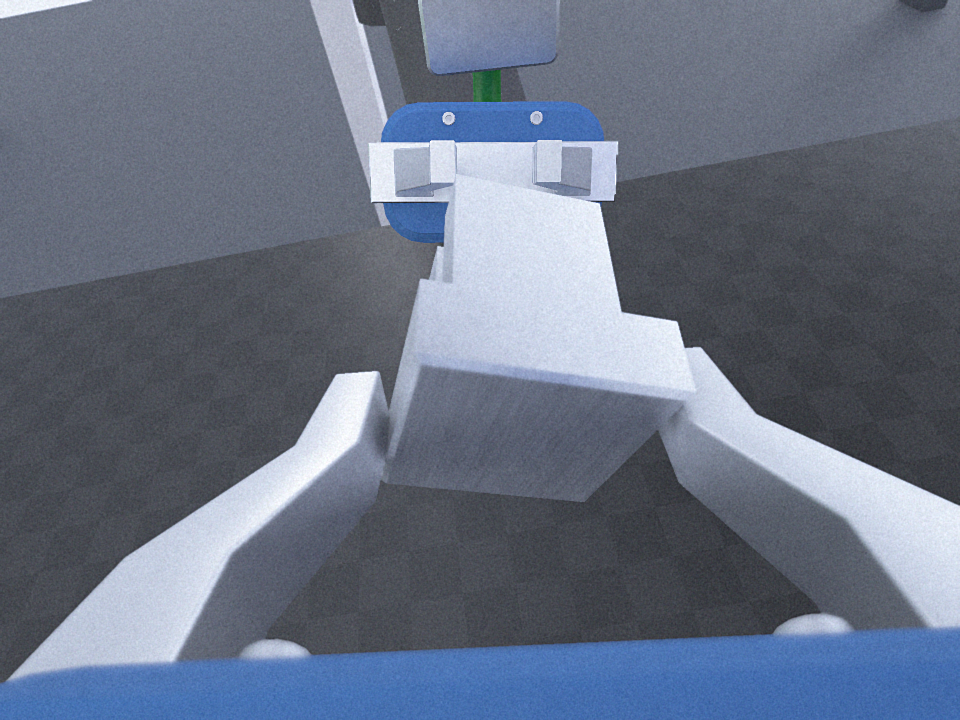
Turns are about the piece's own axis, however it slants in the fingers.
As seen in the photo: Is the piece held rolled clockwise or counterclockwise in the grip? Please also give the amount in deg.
Clockwise, 19 deg
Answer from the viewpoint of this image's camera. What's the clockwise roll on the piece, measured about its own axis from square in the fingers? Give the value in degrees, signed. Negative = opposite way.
19
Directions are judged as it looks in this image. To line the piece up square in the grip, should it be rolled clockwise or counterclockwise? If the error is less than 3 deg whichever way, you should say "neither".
Counterclockwise
